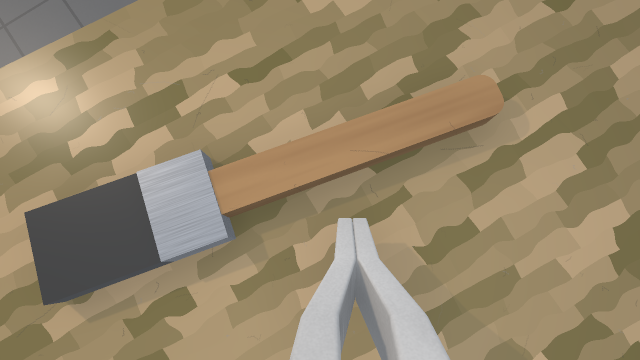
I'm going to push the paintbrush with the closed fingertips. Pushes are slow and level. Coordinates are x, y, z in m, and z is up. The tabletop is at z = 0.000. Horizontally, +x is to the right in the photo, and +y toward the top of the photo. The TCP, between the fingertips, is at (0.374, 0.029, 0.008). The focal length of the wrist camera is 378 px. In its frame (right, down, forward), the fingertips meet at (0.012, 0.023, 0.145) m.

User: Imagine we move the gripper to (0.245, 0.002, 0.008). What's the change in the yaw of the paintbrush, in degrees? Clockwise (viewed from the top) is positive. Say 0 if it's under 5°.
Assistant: 0
